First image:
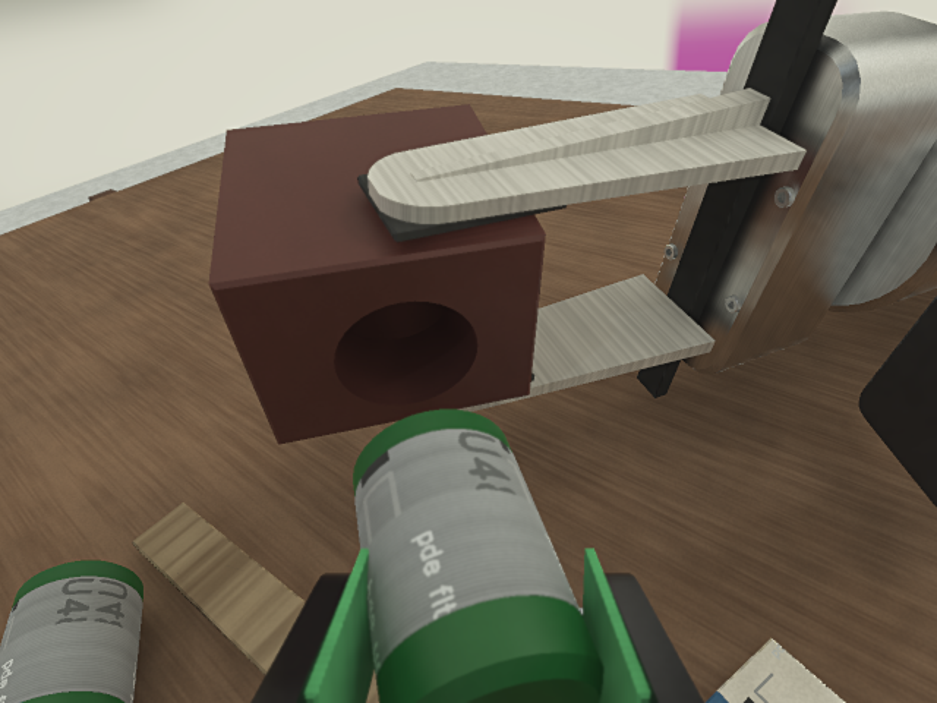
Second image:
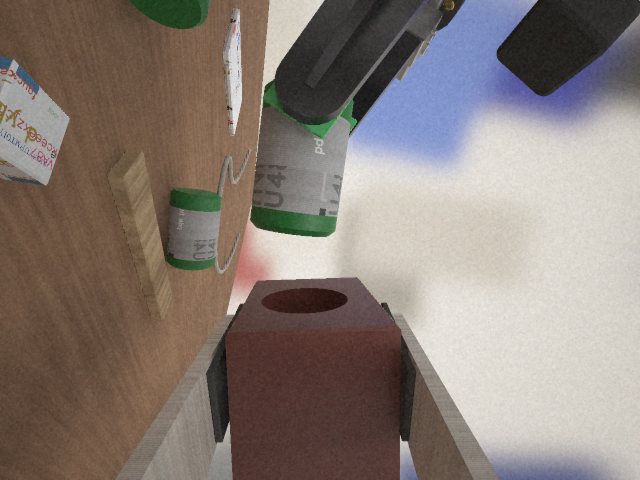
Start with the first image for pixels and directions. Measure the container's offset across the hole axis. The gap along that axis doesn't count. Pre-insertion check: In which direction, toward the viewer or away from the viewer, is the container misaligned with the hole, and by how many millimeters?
Away from the viewer, 3.7 mm
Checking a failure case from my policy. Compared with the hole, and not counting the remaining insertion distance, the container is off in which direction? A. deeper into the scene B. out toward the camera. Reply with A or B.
A
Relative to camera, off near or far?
Far
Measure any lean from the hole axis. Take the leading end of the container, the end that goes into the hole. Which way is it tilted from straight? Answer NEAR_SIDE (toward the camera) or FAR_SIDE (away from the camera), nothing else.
FAR_SIDE
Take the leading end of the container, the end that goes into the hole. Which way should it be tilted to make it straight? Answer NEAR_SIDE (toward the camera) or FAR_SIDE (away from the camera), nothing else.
NEAR_SIDE
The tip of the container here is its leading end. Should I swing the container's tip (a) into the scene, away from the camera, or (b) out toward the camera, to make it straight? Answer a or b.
b
